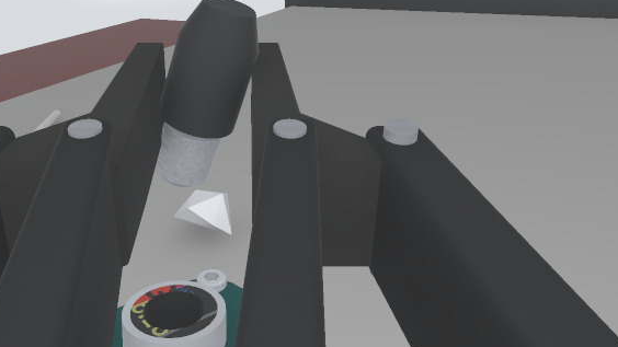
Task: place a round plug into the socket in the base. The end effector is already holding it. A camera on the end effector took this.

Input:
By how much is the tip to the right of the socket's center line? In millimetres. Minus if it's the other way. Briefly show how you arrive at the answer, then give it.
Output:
Tip at (179, 175), socket at (174, 309)
Gap along the axis ≈ 22.6 mm
Pushed straight in, it lands at (181, 274)
Its miss has a component of 8.5 px to the right
Scale that way ≈ 4.94 px/mm
Offset = 8.5 / 4.94 = 1.7 mm
Answer: 1.7

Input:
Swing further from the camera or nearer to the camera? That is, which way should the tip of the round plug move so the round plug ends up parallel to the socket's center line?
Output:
Nearer

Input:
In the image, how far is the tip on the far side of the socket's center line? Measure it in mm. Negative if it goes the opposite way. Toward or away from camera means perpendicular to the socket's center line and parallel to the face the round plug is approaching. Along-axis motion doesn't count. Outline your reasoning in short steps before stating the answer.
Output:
Tip at (179, 175), socket at (174, 309)
Gap along the axis ≈ 22.6 mm
Pushed straight in, it lands at (181, 274)
Its miss has a component of 34.8 px further from the camera
Scale that way ≈ 2.82 px/mm
Offset = 34.8 / 2.82 = 12.3 mm
Answer: 12.3

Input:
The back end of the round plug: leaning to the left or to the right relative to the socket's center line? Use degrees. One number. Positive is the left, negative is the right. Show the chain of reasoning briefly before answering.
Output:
Tip at (179, 175)
30 mm back along its center line: (218, 44)
If it were straight, that would be at (175, 31)
The difference has a component of 41.1 px to the right
At about 5.21 px/mm, that's 41.1 / 5.21 = 7.9 mm
Its back end leans asin(7.9 / 30) = 15° that way, so its tip points to the left
Answer: -15

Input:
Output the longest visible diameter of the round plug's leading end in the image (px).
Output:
40 px

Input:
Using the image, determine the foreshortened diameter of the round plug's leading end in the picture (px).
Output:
22 px

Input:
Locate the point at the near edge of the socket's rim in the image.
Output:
(174, 329)

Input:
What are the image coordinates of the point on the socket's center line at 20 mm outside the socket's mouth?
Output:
(171, 214)

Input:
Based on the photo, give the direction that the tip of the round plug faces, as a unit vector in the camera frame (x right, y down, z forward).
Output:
[-0.29, 0.89, 0.36]
